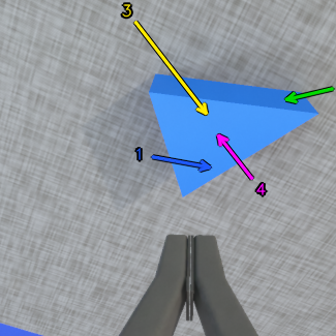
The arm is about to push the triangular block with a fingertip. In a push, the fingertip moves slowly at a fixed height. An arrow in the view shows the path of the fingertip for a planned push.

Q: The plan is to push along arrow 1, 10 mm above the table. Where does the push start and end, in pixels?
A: From (153, 157) to (209, 167)

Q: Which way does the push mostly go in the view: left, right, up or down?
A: right

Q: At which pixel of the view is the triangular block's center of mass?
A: (214, 124)

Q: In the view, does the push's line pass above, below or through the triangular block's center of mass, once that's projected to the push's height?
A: Below it

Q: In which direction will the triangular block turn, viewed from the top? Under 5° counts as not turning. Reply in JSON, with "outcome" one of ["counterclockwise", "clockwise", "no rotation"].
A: {"outcome": "counterclockwise"}
